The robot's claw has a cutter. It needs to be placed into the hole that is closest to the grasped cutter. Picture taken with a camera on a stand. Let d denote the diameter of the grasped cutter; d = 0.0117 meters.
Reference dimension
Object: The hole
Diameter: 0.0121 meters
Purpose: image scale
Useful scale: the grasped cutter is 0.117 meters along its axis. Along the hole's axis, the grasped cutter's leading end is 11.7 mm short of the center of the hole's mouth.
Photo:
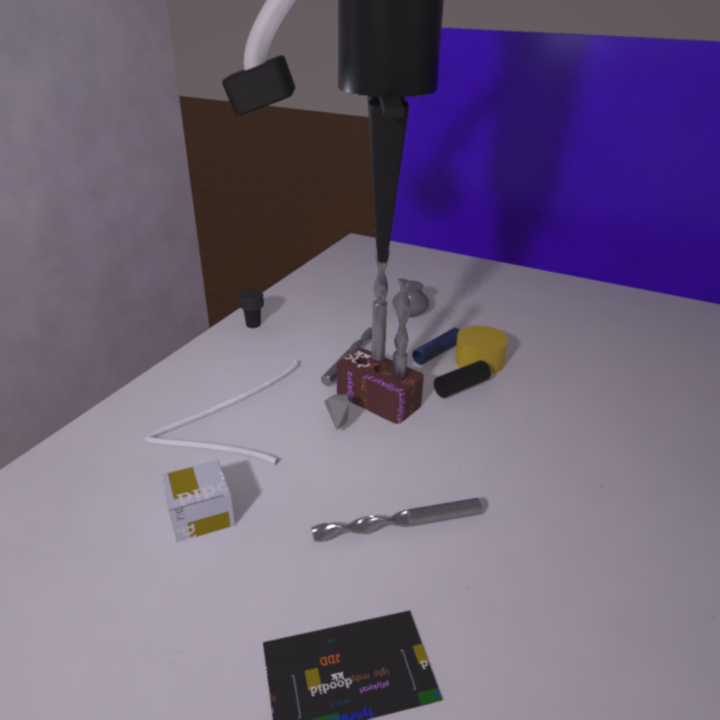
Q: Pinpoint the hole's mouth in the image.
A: (380, 368)

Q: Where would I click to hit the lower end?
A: (378, 357)

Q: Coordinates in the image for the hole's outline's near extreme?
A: (380, 372)

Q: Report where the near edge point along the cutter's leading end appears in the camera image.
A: (378, 360)

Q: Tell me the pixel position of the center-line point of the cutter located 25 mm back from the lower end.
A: (379, 331)

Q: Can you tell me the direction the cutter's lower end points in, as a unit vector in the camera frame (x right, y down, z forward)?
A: [-0.01, 0.85, 0.53]

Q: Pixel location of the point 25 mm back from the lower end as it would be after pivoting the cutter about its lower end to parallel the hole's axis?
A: (379, 331)

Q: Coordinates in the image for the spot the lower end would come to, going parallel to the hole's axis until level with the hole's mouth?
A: (377, 369)

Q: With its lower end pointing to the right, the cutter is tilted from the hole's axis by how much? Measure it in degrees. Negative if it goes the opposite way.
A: 0.0
